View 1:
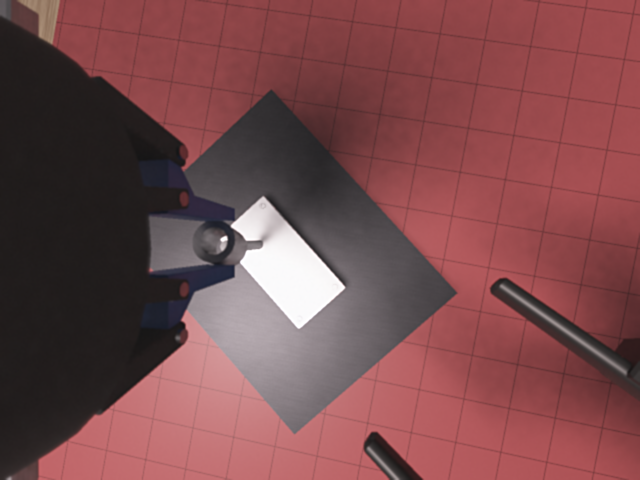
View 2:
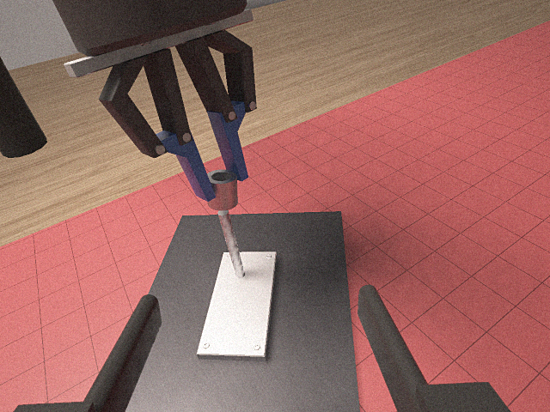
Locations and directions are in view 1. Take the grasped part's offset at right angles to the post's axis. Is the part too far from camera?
No

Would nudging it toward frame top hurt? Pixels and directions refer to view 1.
No

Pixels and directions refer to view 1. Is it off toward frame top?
No

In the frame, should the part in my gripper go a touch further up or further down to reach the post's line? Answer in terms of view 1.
up

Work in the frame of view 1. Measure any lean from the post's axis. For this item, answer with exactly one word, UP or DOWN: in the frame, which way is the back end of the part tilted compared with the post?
UP

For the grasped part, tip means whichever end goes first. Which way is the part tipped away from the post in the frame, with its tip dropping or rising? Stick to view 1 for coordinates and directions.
dropping
